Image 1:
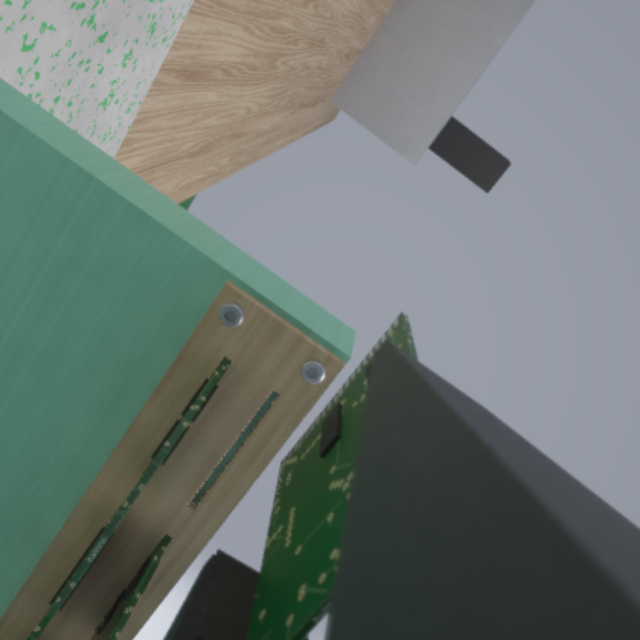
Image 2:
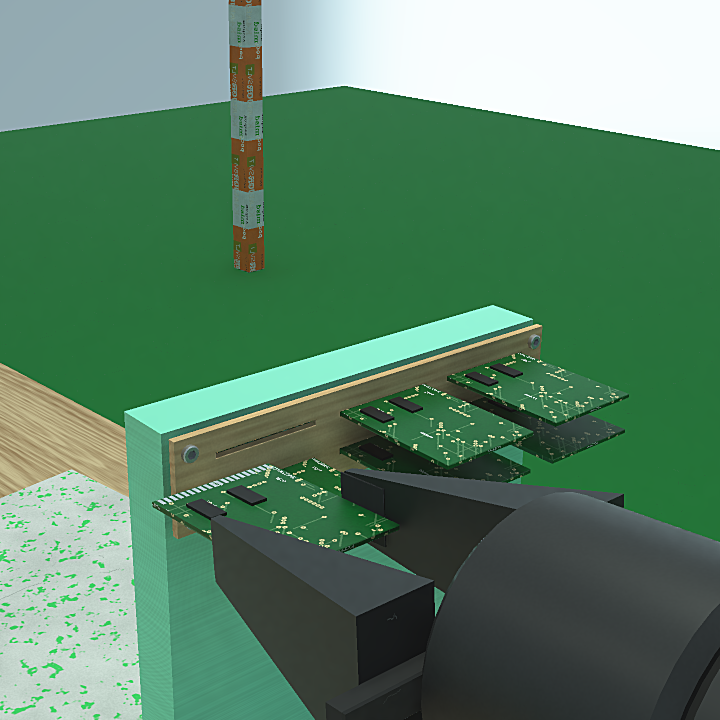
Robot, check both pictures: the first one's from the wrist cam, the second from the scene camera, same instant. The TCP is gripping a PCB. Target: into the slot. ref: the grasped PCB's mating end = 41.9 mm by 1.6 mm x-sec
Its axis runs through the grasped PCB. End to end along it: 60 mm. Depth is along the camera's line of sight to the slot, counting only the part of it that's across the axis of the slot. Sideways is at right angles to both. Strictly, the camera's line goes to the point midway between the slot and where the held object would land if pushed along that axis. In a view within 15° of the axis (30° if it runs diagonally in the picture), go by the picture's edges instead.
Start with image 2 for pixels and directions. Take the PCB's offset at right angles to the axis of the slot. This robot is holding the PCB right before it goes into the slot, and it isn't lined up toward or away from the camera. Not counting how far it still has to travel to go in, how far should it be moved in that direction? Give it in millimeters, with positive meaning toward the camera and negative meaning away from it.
-37.2 mm

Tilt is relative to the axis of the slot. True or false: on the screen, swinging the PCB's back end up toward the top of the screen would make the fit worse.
True

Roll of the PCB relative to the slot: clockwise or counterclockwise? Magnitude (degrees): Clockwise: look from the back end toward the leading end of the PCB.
clockwise, 1°

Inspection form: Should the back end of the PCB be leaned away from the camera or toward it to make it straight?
The back end should be leaned 3° away from the camera.

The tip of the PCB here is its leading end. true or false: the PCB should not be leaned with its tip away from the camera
true

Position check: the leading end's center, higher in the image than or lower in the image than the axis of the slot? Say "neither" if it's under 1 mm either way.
lower
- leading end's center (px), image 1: [341, 391]
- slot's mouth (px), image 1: [231, 452]
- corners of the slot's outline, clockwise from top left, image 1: [273, 390], [279, 394], [193, 509], [187, 505]
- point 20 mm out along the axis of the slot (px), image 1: [212, 491]
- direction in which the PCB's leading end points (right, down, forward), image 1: [0.02, -0.35, 0.94]
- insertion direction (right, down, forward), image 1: [0.08, -0.31, 0.95]
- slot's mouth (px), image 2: [267, 438]
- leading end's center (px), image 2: [212, 484]
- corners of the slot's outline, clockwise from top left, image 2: [216, 453], [315, 420], [315, 425], [216, 458]
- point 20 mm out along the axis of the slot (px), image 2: [303, 459]
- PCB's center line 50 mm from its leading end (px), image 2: [316, 538]
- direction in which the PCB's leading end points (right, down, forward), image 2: [-0.66, -0.22, 0.72]
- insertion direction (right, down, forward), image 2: [-0.65, -0.29, 0.70]
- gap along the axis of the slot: 28.8 mm
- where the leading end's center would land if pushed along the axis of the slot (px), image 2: [160, 451]
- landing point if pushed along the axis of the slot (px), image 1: [350, 347]
